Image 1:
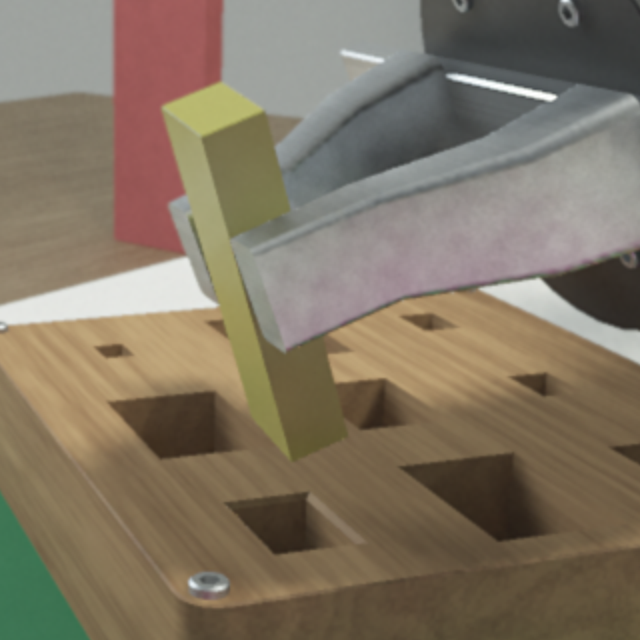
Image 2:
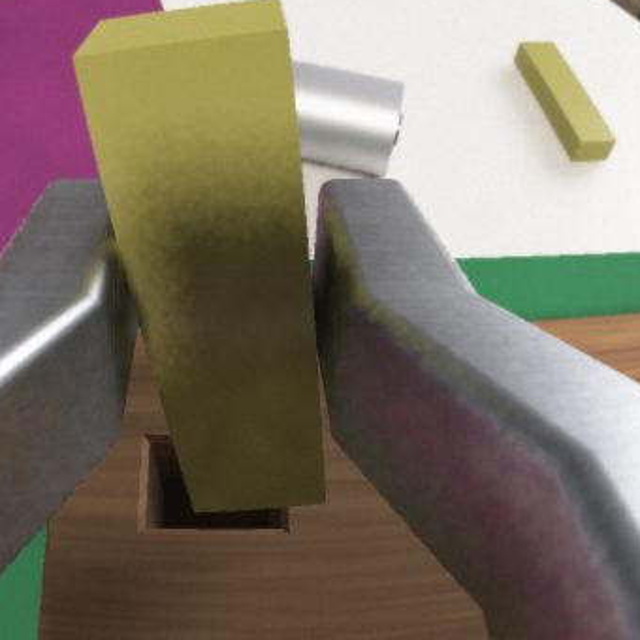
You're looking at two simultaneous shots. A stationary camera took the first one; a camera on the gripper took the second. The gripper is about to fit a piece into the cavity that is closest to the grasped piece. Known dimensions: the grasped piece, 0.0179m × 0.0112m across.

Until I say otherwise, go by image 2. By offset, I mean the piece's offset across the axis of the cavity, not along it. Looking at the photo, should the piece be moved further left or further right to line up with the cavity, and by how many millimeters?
Further left, 7 mm
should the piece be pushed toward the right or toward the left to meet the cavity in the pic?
toward the left
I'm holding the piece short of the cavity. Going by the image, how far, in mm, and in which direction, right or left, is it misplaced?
7 mm, right
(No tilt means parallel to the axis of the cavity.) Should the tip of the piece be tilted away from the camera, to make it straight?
Yes
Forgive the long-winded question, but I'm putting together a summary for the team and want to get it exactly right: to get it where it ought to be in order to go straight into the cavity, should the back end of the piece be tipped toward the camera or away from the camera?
Toward
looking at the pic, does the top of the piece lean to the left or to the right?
left
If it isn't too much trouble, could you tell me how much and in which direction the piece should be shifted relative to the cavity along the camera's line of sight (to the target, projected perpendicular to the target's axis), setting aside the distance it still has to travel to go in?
3 mm away from the camera
